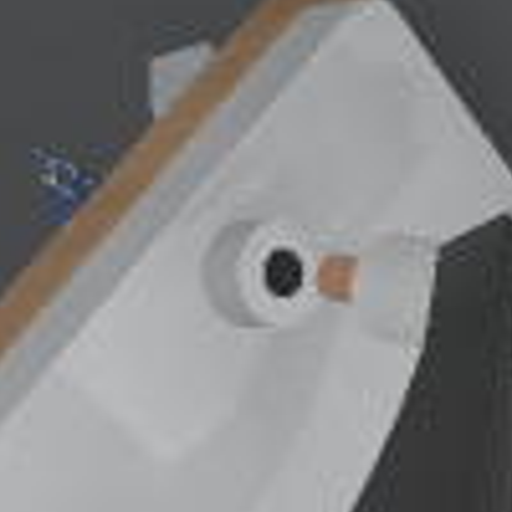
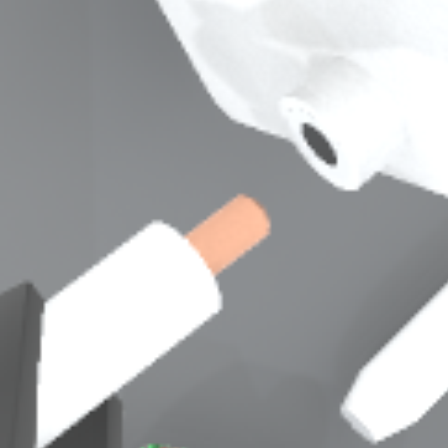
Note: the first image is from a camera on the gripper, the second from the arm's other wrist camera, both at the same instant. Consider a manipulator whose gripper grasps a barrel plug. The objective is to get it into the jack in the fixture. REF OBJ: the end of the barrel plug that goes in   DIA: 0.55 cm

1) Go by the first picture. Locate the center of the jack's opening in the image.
(283,273)
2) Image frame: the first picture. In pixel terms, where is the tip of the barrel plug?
(329,275)
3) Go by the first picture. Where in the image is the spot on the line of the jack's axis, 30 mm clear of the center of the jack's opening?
(452,269)
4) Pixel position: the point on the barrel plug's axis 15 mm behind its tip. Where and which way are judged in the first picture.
(417,291)
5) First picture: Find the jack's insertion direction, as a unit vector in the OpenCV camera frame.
[-0.73, 0.00, 0.68]
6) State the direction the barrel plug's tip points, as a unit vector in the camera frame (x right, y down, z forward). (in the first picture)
[-0.74, -0.13, 0.67]
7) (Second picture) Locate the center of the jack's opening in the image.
(319,144)
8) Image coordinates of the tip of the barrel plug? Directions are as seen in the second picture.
(257,211)
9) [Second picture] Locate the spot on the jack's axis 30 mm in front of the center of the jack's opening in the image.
(119,312)
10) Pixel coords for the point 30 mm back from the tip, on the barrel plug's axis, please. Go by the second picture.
(50,369)
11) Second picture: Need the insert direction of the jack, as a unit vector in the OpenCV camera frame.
[0.76, -0.64, 0.14]
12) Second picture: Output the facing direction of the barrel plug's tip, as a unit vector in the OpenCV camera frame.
[0.77, -0.59, 0.26]
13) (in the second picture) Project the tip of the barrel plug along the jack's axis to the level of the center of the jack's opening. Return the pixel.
(328,151)
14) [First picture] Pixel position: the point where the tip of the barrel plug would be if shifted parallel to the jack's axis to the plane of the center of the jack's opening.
(273,276)
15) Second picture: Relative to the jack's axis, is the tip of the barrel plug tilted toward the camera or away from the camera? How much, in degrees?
Away, 7°
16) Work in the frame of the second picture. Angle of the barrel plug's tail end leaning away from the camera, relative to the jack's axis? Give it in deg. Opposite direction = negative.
-7
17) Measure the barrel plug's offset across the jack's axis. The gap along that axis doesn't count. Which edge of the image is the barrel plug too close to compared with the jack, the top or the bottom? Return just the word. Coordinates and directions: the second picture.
bottom
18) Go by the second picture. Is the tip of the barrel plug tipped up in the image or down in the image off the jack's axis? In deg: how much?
Down, 2°
